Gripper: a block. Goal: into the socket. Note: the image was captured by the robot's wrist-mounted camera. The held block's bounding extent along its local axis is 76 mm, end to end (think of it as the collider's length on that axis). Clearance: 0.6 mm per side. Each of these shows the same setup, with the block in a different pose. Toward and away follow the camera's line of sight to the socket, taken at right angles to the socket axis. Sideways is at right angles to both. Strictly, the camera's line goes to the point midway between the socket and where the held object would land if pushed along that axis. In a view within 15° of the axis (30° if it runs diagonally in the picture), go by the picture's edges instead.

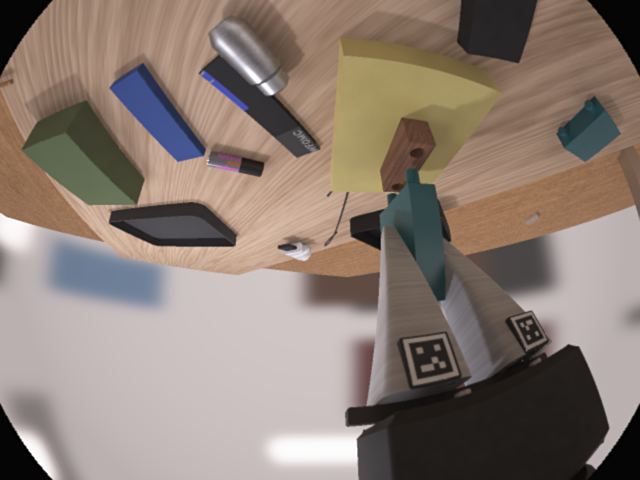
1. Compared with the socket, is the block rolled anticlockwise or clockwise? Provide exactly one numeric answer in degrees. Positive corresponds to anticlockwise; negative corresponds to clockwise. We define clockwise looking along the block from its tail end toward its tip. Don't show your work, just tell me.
0
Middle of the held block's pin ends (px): (400, 184)
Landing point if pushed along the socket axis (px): (400, 180)

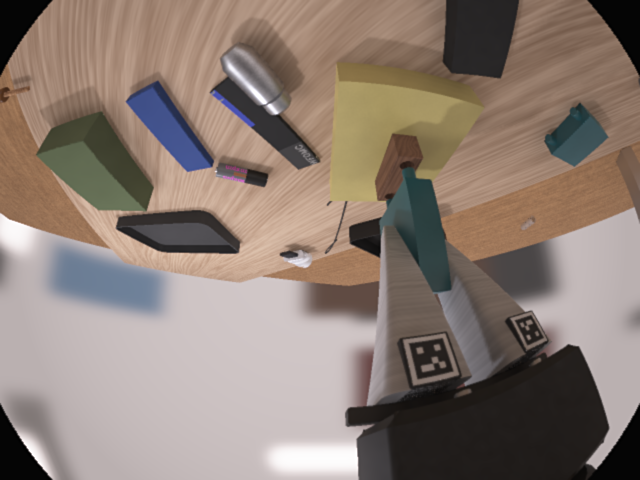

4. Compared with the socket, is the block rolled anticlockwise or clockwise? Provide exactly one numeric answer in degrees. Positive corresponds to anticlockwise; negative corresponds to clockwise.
0
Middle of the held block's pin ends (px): (398, 187)
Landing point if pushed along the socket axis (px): (397, 182)

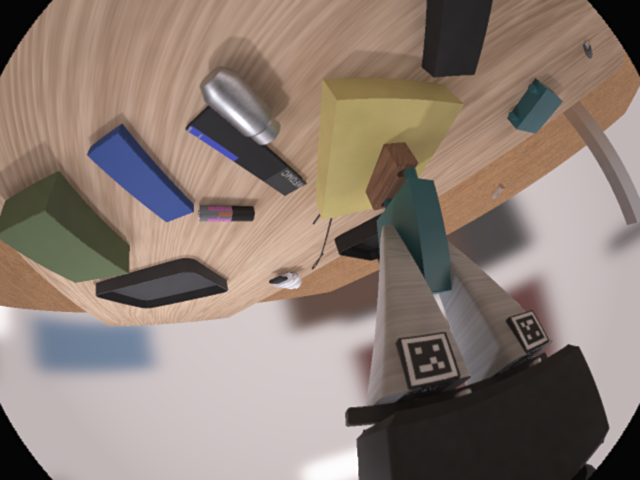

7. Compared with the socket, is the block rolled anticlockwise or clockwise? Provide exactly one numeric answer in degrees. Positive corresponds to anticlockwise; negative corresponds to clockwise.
-1
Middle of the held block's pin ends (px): (398, 187)
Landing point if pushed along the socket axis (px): (397, 184)

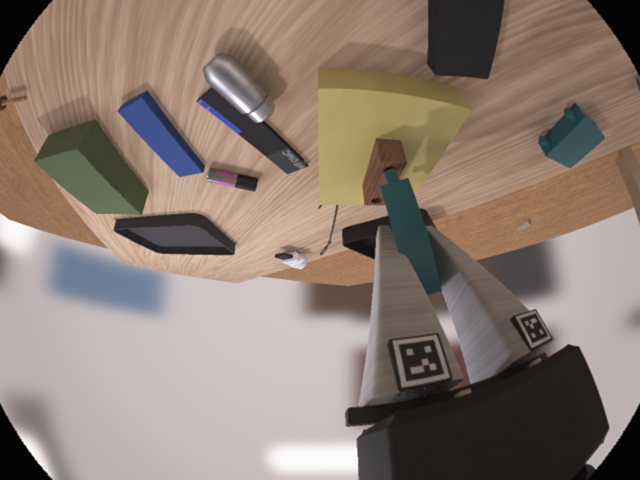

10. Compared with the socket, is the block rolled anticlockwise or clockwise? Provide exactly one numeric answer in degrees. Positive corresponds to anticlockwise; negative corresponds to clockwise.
+23
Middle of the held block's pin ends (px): (393, 187)
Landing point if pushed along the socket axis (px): (392, 185)

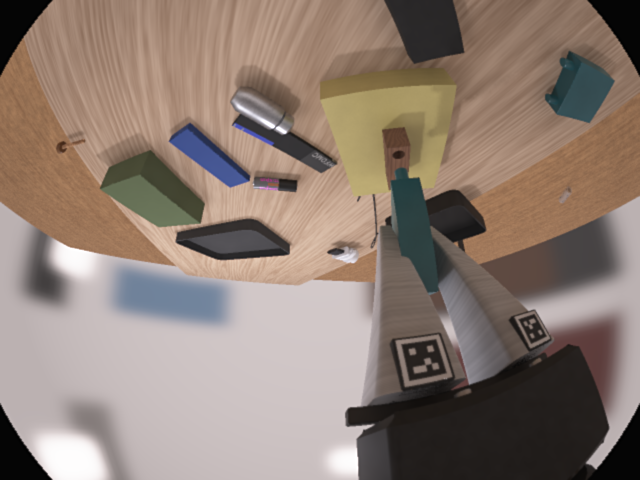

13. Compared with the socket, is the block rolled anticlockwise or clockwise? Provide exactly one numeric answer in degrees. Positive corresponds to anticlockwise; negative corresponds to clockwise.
+1
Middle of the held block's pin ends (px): (400, 187)
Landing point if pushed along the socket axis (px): (395, 162)

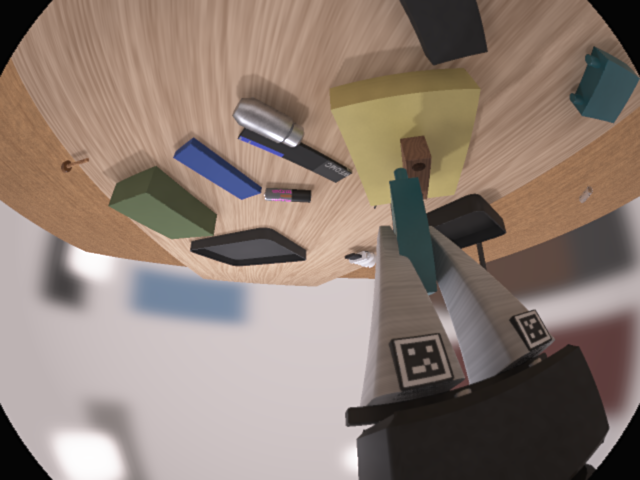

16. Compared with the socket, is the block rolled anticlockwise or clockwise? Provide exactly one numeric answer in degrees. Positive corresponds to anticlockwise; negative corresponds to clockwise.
-2
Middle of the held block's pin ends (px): (400, 187)
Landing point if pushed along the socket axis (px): (399, 181)

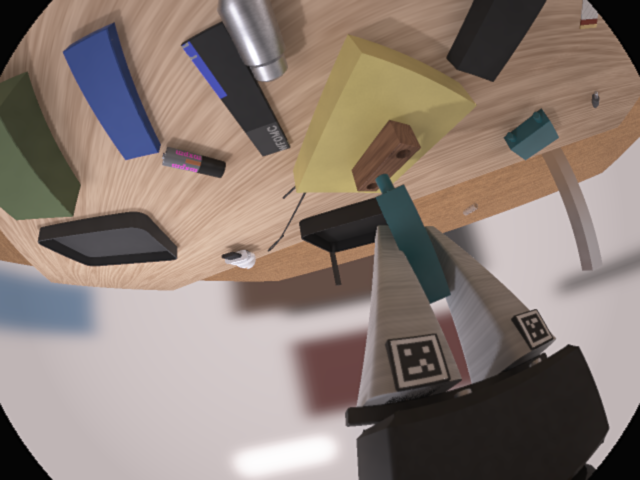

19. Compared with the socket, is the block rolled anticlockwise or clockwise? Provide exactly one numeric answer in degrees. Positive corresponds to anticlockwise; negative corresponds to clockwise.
+40
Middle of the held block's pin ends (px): (383, 186)
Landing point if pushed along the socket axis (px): (380, 175)

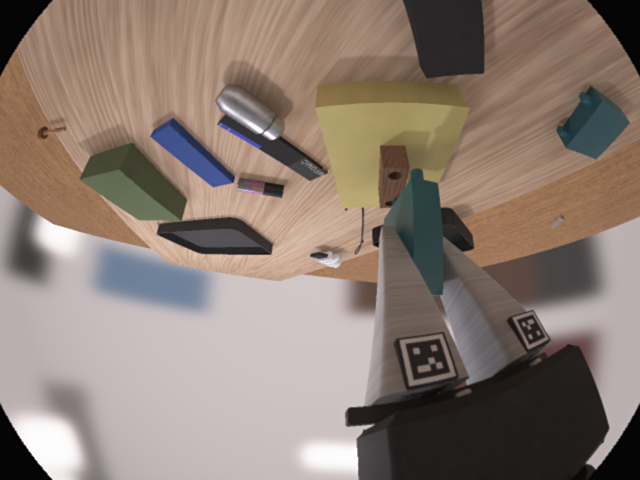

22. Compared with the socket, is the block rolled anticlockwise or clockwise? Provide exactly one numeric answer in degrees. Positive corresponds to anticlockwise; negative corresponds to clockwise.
-11
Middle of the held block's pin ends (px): (406, 187)
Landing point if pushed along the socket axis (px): (406, 185)
